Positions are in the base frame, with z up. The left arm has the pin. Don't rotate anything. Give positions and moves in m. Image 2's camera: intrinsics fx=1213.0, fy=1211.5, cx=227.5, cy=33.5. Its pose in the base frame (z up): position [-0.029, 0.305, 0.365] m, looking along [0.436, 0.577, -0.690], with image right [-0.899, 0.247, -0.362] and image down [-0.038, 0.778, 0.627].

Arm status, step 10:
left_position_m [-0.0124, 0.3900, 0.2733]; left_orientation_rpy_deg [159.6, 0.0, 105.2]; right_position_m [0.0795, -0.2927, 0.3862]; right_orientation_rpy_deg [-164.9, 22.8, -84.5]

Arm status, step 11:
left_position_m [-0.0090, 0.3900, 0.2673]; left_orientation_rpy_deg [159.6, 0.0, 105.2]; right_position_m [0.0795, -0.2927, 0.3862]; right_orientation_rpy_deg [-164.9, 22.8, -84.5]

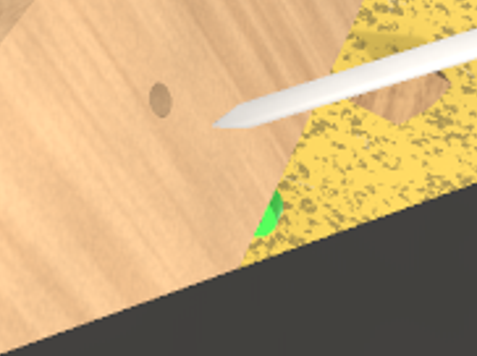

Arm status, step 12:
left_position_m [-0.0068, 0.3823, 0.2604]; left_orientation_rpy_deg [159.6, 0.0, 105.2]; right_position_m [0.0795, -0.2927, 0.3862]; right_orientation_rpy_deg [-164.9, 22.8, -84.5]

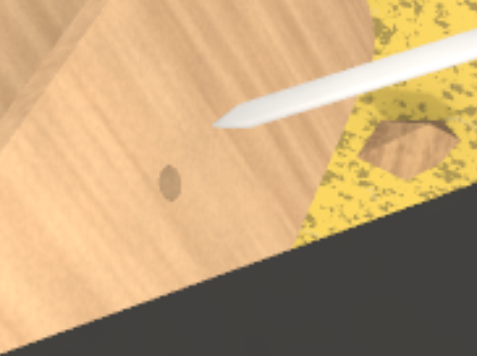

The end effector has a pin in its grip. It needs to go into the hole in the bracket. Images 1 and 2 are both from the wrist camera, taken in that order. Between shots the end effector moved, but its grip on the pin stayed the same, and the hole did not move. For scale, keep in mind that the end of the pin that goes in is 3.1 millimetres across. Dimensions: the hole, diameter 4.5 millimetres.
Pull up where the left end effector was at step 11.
[-0.0090, 0.3900, 0.2673]
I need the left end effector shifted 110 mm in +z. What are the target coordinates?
[-0.0068, 0.3823, 0.3704]
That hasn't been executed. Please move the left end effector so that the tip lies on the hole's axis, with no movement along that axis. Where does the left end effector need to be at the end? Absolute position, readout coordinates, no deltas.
[-0.0084, 0.3882, 0.2629]
